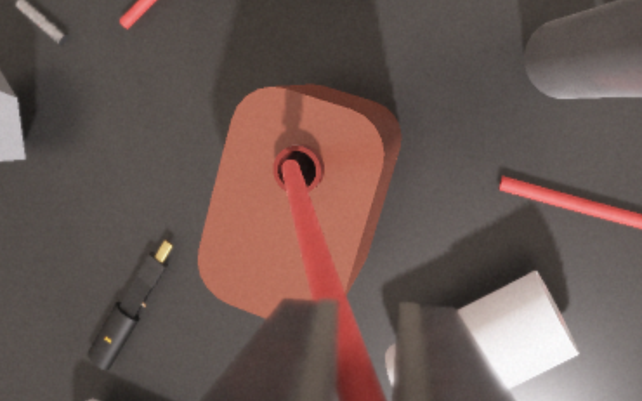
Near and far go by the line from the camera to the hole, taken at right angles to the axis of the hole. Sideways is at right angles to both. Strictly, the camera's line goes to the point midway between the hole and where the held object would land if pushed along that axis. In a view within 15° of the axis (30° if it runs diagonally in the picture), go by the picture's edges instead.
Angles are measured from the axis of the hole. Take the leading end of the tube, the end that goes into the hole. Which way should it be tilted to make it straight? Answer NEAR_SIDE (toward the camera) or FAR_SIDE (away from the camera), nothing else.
NEAR_SIDE
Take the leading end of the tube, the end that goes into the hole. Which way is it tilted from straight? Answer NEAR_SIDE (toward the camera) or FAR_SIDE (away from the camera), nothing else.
FAR_SIDE
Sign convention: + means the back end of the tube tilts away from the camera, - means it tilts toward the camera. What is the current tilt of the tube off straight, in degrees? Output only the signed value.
-14
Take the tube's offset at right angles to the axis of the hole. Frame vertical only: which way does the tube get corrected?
Toward the bottom
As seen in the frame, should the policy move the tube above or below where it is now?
Below
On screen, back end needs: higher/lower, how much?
Higher, 14°
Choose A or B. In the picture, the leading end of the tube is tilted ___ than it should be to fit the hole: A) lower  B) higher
B
